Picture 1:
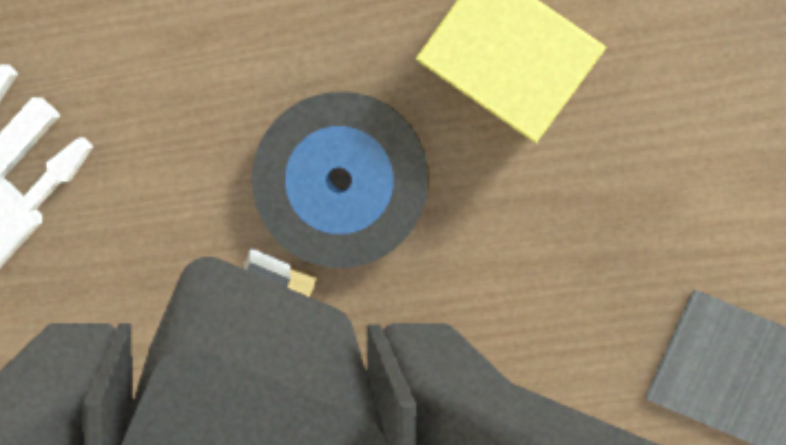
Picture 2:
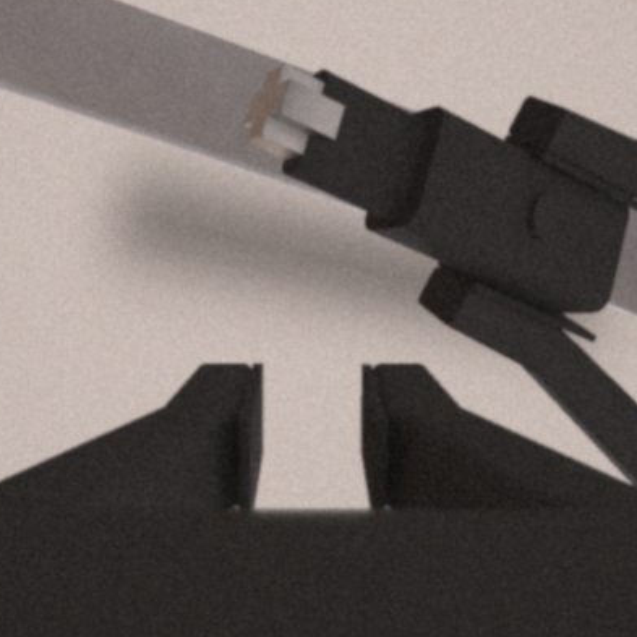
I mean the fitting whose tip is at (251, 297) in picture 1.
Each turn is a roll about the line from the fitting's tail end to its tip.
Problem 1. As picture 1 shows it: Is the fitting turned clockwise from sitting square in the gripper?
yes
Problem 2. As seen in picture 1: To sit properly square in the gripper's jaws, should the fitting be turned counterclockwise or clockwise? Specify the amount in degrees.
23° counterclockwise
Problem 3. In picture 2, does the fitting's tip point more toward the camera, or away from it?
toward
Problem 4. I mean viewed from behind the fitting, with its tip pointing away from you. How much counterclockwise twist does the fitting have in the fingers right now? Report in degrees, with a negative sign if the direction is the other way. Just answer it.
-23
